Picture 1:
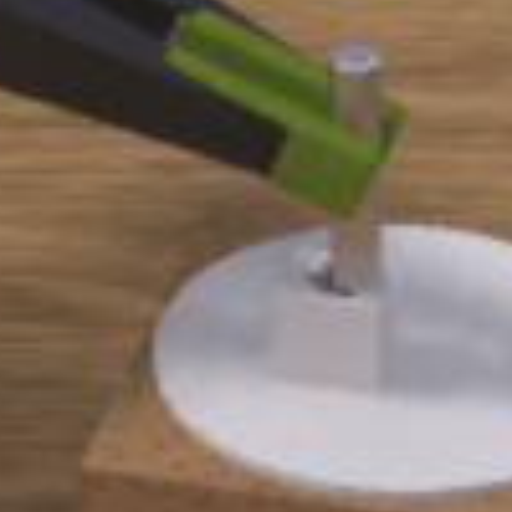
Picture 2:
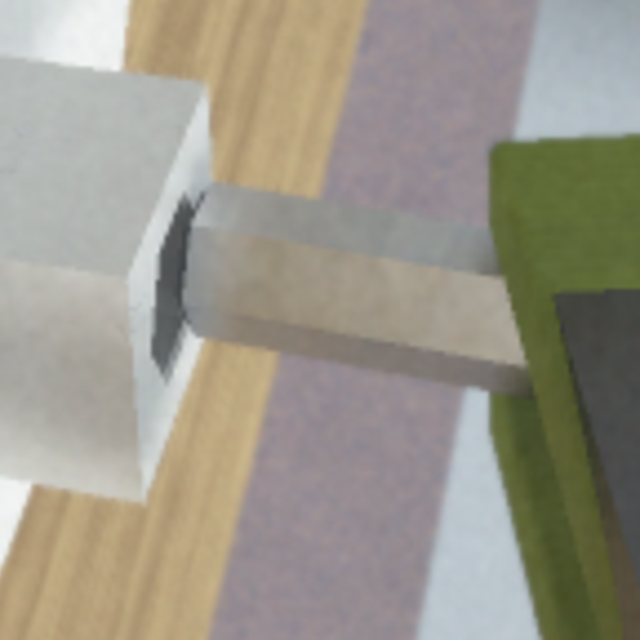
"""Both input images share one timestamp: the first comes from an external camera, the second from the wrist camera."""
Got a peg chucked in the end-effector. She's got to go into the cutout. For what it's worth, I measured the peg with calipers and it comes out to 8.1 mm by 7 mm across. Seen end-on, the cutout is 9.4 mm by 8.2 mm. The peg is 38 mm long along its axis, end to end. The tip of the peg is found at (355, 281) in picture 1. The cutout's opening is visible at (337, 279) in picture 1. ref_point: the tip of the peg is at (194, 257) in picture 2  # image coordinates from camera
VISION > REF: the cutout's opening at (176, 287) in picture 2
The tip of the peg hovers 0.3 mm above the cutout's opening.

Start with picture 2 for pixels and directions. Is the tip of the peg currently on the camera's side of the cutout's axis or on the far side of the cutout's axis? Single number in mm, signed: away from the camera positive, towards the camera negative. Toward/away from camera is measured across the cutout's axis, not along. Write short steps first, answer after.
Picture 2: tip at (194, 257), cutout at (176, 287)
Picture 1: tip at (355, 281), cutout at (337, 279)
Let g be the gap along the axis, d the offset away from picture 2's camera, and s the offset downward in picture 2
s ≈ -1.7 mm
In picture 2 it looks 0.8 mm out along the axis: 0.97 g + 0.22 d = 0.8
In picture 1 it looks -0.2 mm out along the axis: 0.85 g - 0.42 d - 0.32 s = -0.2
Solving: g = 0.3 mm, d = 2.4 mm
Answer: 2.4
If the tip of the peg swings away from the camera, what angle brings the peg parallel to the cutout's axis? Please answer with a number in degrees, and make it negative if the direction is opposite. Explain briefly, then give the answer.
Tip at (194, 257)
10 mm back along its center line: (377, 289)
If it were straight, that would be at (379, 285)
The difference has a component of 1.0 px towards the camera
At about 3.11 px/mm, that's 1.0 / 3.11 = 0.3 mm
Its tail end leans asin(0.3 / 10) = 2° that way, so its tip points away from the camera
Answer: -2
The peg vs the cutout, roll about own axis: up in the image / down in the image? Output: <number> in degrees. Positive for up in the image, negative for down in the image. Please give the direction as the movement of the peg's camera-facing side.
5
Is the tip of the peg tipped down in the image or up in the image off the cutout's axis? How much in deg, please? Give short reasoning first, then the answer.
Tip at (194, 257)
10 mm back along its center line: (377, 289)
If it were straight, that would be at (379, 285)
The difference has a component of 4.7 px down in the image
At about 19.77 px/mm, that's 4.7 / 19.77 = 0.2 mm
Its tail end leans asin(0.2 / 10) = 1° that way, so its tip points up in the image
Answer: up, 1°
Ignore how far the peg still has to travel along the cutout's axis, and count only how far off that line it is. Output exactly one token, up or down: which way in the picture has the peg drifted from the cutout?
up
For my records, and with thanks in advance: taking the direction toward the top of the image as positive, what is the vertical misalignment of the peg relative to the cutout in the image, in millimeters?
+1.7 mm
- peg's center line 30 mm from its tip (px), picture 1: (354, 104)
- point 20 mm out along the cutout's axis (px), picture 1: (341, 163)
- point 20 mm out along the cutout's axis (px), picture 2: (557, 346)
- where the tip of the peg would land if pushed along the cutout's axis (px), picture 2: (189, 256)
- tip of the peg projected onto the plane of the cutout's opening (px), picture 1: (355, 282)
